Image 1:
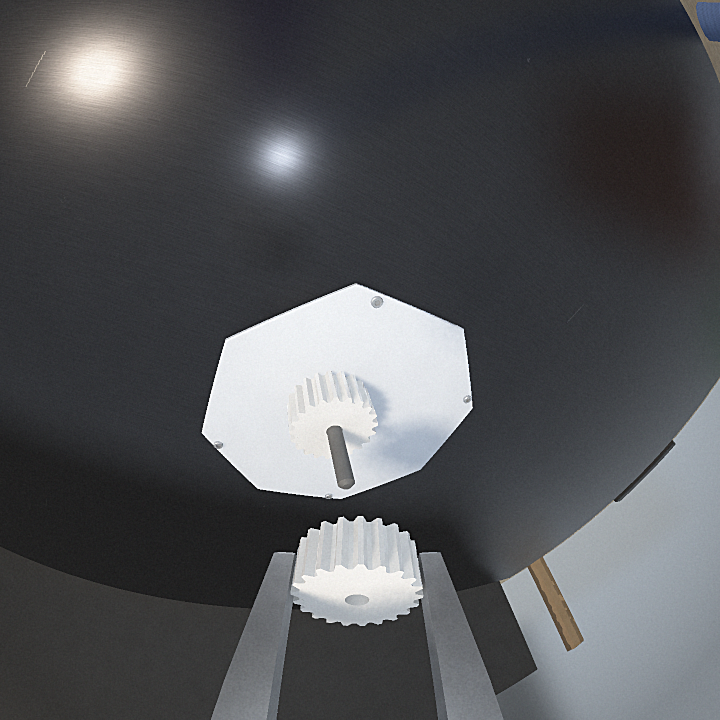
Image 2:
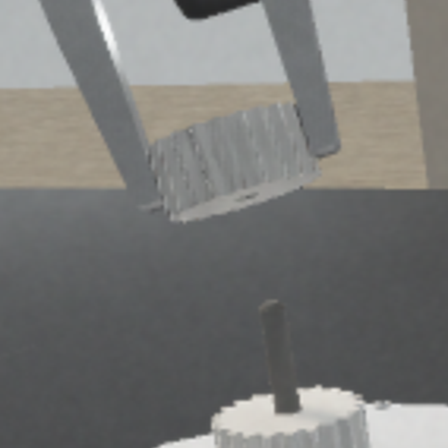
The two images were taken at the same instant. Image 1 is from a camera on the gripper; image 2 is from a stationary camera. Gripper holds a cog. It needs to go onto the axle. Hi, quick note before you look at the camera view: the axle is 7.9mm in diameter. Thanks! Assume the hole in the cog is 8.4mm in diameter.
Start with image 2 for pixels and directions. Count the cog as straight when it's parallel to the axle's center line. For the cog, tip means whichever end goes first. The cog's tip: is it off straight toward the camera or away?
Toward, by 18°.
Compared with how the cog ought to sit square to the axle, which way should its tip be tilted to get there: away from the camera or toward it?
Away from the camera
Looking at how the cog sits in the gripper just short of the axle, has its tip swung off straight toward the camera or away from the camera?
Its tip has swung 18° toward the camera.
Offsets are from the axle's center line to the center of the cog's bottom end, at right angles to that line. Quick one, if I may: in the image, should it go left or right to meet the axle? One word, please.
right
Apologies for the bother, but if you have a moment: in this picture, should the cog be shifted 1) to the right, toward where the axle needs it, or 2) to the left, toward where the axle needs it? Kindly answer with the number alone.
1
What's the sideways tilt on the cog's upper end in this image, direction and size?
Left, 10°
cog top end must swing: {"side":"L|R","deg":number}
{"side":"R","deg":10}
